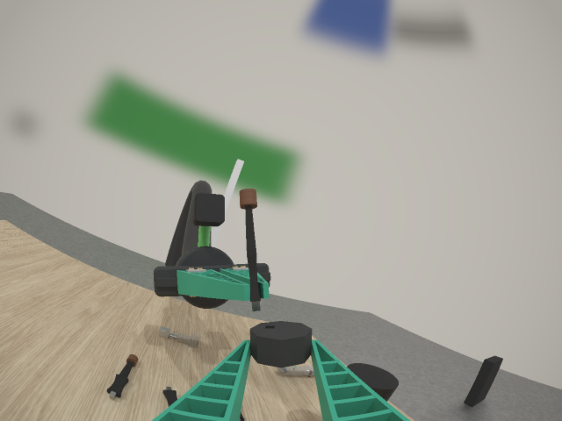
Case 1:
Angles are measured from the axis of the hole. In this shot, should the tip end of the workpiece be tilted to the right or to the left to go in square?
It should be tilted to the left.
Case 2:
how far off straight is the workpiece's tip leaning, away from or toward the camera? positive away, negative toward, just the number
-7°
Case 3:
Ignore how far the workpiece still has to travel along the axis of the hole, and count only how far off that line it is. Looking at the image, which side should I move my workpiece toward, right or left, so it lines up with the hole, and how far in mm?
Right, 7.5 mm
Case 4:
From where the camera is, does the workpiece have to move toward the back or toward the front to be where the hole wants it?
front
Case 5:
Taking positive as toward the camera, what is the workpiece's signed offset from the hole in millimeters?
-7.4 mm
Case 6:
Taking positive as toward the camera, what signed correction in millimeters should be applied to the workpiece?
+7.4 mm
